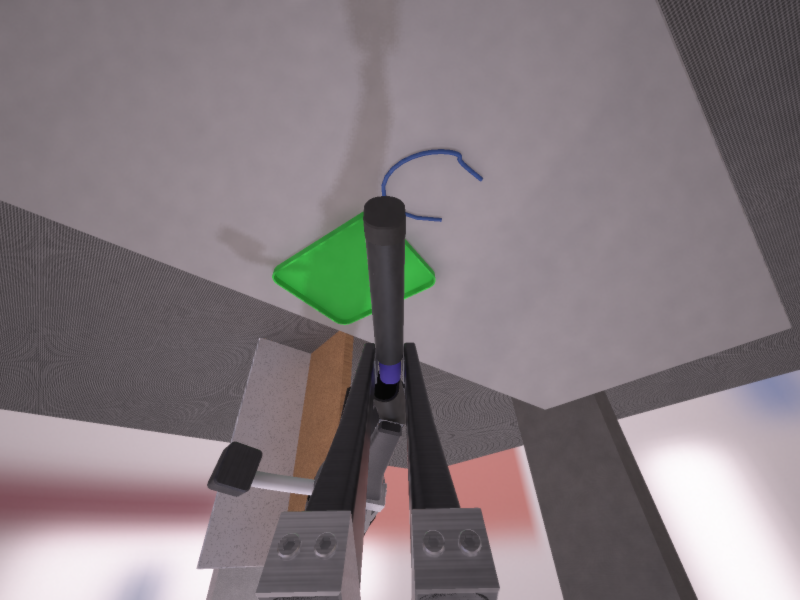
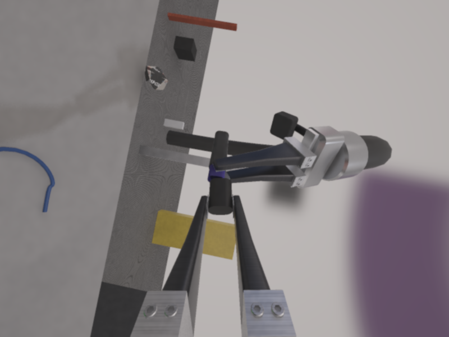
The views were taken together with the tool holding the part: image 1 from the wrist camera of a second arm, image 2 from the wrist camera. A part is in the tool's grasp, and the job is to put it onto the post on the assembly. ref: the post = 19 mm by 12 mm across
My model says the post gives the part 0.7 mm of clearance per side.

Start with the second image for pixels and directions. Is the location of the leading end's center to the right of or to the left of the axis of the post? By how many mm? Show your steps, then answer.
Leading end at (220, 182), post at (215, 179)
Gap along the axis ≈ 6.7 mm
Pushed straight on, it lands at (221, 178)
Its miss has a component of 5.1 px to the right
Scale that way ≈ 0.9 px/mm
Offset = 5.1 / 0.9 = 5.7 mm
=> Right, 5.7 mm

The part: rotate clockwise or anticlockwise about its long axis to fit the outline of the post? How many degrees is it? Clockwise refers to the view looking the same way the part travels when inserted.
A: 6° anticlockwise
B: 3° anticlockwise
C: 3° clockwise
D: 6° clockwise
D

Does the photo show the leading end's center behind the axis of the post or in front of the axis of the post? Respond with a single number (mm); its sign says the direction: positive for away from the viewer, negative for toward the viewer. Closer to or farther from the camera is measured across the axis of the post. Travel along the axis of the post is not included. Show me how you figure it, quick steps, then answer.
The second image: leading end at (220, 182), post at (215, 179)
The first image: leading end at (385, 384), post at (390, 369)
Let g be the gap along the axis, d the offset away from the second image's camera, and s the offset to the right in the second image
s ≈ 5.7 mm
In the second image it looks 2.4 mm out along the axis: 0.67 g + 0.74 d - 0.02 s = 2.4
In the first image it looks -3.0 mm across the axis (right is positive): 1.0 d - 0.03 s = -3.0
Solving: g = 6.9 mm, d = -2.8 mm
=> -2.8

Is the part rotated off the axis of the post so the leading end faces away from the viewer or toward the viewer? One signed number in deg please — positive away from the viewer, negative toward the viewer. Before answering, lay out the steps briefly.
If it were straight, the part would be seen about 43° from end-on
It's seen about 51° from end-on
Its tail end leans 51 - 43 = 8° away from the viewer, so its leading end points toward the viewer
=> -8

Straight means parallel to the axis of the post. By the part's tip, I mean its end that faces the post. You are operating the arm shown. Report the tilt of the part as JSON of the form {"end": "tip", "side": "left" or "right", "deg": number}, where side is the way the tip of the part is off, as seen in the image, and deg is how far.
{"end": "tip", "side": "left", "deg": 4}

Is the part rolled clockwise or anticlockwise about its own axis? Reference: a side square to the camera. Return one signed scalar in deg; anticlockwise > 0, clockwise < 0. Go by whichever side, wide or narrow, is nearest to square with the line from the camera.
1
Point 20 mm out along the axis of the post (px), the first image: (390, 386)
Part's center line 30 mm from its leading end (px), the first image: (393, 410)
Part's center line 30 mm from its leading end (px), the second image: (220, 207)
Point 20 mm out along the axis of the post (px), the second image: (214, 192)
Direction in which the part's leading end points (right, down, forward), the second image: [-0.01, -0.73, 0.68]
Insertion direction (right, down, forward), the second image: [0.05, -0.62, 0.78]
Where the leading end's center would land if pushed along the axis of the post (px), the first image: (385, 378)

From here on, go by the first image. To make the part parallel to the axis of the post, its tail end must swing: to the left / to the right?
Left

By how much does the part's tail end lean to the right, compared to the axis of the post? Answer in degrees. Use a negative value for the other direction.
8

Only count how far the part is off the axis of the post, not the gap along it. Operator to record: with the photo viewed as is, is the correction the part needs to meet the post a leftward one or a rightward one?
Rightward

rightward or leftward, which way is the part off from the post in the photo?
leftward
